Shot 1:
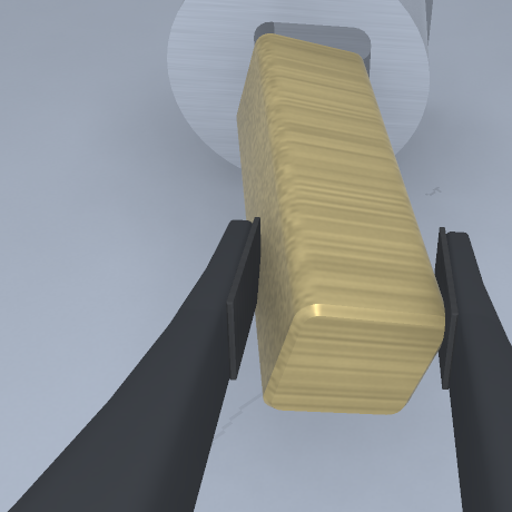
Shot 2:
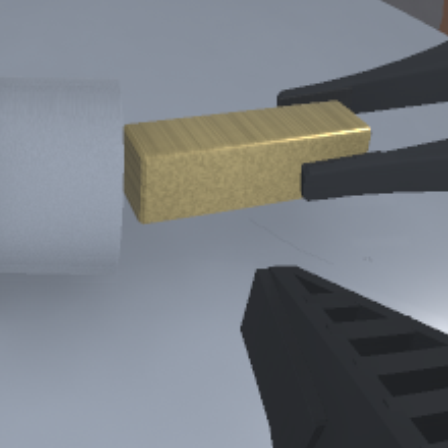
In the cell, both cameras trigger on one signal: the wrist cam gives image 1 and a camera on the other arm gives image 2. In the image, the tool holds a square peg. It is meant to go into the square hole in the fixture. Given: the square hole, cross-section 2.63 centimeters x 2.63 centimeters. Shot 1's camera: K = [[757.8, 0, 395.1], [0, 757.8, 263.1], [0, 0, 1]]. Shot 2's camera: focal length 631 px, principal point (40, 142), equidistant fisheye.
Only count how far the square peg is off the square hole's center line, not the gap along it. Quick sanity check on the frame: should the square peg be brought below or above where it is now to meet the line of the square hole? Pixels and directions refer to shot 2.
Above

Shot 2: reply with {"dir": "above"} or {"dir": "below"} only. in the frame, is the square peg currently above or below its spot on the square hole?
{"dir": "below"}

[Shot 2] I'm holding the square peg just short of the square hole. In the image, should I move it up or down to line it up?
up

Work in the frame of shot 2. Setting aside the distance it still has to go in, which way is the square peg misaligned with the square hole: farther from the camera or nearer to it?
Nearer

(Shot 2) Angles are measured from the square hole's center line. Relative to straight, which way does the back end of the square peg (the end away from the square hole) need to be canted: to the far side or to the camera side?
Camera side

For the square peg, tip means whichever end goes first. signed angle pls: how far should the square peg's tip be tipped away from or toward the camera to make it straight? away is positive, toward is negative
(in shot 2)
+9°

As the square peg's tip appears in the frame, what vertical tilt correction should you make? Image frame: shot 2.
Tip tilted up

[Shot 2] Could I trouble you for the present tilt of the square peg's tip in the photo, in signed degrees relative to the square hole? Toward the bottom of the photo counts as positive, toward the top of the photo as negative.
+8°

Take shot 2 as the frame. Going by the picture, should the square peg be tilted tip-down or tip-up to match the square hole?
tip-up
